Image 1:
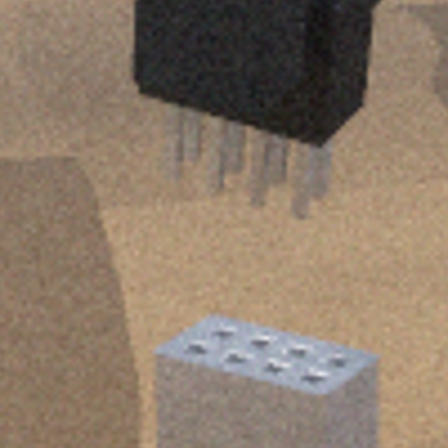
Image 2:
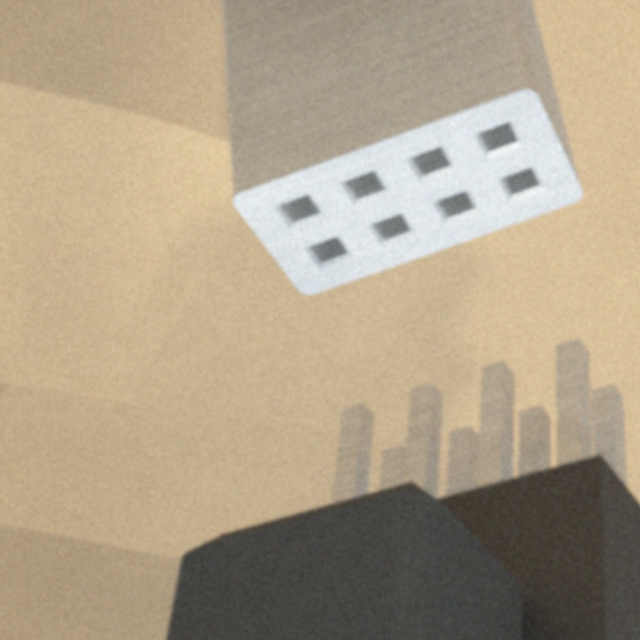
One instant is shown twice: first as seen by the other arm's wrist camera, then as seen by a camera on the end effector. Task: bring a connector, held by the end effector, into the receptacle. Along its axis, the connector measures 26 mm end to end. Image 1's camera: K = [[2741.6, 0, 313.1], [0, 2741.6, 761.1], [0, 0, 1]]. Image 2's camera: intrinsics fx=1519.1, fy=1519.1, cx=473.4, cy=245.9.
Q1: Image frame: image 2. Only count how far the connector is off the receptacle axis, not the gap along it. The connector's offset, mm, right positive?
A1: 2 mm
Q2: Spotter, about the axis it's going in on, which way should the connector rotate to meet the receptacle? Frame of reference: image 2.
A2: Clockwise
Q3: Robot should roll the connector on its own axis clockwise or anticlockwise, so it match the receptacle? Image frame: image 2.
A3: clockwise
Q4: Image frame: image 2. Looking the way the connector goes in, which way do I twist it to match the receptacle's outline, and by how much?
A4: Clockwise, 8°
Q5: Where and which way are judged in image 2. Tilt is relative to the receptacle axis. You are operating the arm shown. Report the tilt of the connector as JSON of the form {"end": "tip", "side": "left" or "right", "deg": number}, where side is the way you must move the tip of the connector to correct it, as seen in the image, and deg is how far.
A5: {"end": "tip", "side": "left", "deg": 10}
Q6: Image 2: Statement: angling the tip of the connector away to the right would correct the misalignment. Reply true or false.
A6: false
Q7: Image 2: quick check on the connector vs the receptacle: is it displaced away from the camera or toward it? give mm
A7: toward the camera, 1 mm
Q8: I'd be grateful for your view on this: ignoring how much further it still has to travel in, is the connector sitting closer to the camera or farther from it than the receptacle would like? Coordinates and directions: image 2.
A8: closer
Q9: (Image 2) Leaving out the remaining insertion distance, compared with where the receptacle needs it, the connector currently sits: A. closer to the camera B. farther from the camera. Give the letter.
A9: A
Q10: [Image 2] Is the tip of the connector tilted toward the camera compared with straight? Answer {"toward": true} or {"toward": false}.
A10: {"toward": false}
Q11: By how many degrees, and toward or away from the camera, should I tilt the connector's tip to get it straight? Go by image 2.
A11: 3 degrees, toward the camera.
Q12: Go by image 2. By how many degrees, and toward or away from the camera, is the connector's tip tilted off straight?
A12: 3 degrees, away from the camera.
